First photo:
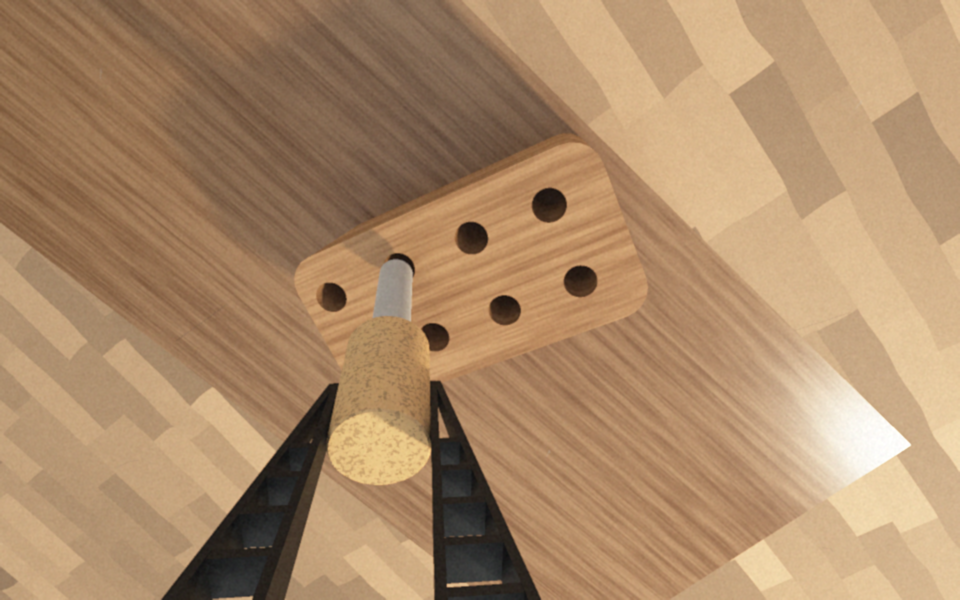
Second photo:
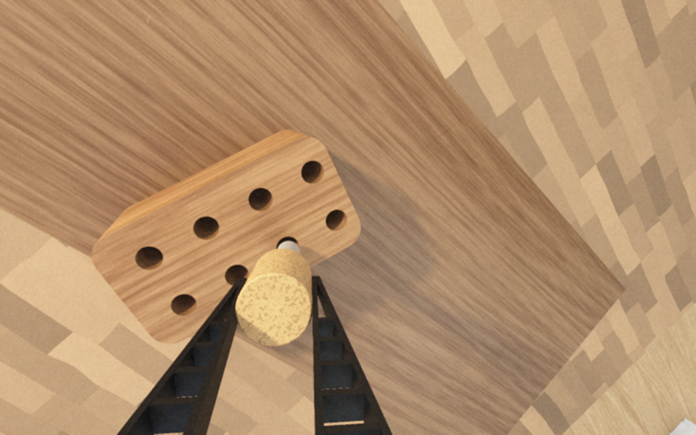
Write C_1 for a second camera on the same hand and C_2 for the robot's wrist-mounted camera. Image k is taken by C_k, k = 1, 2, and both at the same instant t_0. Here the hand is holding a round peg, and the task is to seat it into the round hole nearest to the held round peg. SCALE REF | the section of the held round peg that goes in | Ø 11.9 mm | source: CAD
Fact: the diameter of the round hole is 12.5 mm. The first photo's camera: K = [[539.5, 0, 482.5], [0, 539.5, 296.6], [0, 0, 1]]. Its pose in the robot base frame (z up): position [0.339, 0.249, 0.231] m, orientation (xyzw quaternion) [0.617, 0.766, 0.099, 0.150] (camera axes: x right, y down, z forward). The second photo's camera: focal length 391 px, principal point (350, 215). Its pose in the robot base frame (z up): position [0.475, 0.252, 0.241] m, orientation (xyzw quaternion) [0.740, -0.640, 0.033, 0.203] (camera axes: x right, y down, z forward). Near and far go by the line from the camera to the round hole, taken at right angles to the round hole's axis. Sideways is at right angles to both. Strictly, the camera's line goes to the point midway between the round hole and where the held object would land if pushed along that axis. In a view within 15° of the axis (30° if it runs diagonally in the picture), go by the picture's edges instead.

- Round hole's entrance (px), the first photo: (399, 268)
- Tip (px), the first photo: (396, 274)
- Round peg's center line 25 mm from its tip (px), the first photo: (392, 308)
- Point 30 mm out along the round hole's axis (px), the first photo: (375, 295)
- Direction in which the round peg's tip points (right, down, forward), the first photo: [-0.10, -0.49, 0.87]
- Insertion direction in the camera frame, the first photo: [0.11, -0.34, 0.94]
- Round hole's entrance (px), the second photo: (287, 247)
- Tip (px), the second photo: (288, 252)
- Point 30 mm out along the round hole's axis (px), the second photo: (298, 268)
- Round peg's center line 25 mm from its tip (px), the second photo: (285, 263)
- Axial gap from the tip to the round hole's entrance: 7 mm
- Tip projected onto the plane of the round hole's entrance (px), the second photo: (286, 247)
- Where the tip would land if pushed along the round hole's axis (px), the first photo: (401, 268)
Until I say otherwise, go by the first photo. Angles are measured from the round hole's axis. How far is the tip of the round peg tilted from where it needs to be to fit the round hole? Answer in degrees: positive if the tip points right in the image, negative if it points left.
-12°
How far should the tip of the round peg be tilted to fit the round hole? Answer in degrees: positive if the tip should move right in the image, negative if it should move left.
+12°
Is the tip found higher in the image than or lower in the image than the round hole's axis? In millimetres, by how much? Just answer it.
0 mm
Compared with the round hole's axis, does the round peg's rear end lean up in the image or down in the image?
Down
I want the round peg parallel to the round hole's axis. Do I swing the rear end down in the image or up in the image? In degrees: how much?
9° up
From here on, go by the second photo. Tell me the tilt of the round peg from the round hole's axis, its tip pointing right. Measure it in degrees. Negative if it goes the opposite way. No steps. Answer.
7
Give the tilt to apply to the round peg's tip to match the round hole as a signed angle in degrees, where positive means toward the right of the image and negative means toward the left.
-7°
